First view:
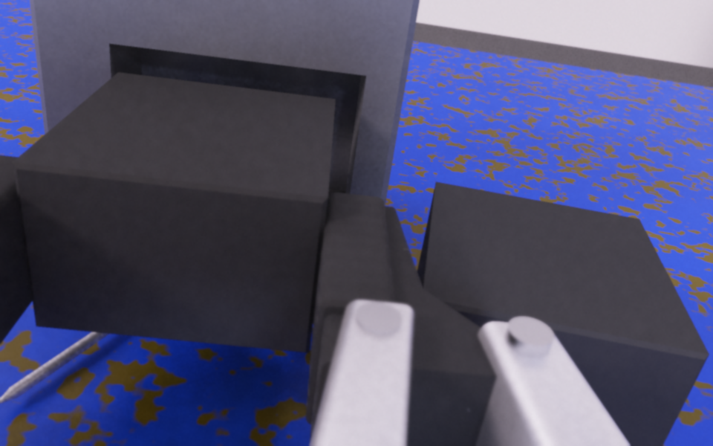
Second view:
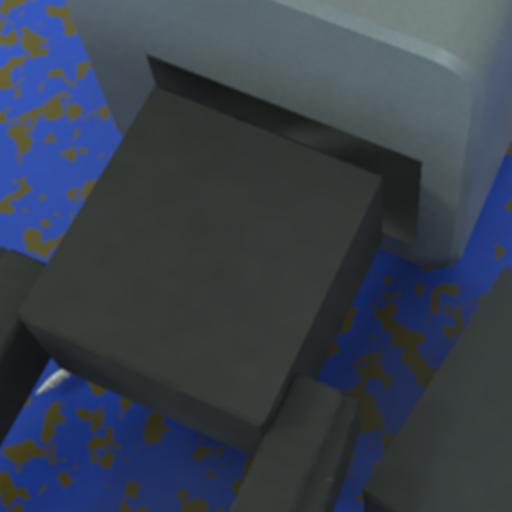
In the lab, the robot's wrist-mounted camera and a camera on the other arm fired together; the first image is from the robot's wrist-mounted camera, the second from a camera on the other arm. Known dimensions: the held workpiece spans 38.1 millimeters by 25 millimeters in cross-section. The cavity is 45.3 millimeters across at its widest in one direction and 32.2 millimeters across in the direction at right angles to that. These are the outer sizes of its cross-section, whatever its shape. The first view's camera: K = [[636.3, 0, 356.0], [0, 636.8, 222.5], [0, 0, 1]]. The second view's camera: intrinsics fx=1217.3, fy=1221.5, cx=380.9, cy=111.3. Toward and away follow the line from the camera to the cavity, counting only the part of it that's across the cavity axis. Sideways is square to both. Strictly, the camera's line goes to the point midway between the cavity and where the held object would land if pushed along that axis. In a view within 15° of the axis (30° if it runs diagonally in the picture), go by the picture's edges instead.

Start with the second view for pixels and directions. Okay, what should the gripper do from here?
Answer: It's lined up and straight, so push it straight in.
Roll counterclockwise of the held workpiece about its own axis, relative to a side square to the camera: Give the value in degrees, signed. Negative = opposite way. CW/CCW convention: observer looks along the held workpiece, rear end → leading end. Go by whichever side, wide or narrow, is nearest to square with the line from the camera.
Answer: 16
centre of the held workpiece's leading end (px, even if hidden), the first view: x=226, y=150
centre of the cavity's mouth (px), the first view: x=236, y=144
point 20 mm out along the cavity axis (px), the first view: x=216, y=190
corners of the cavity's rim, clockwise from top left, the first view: x=109, y=43, x=366, y=75, x=344, y=230, x=118, y=206
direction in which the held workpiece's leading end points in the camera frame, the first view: [0.00, -0.48, 0.88]
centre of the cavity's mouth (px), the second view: x=287, y=154
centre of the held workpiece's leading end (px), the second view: x=274, y=163
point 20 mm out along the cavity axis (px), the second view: x=230, y=263
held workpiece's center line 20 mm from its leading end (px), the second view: x=216, y=272
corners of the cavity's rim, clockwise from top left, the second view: x=145, y=53, x=422, y=161, x=416, y=246, x=176, y=149
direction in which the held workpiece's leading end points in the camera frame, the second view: [0.40, -0.81, 0.43]
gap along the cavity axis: 2.1 mm
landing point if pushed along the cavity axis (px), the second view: x=279, y=152
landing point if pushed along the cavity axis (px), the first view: x=228, y=145
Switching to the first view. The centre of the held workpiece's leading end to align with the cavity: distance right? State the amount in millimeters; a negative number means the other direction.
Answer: 1.2
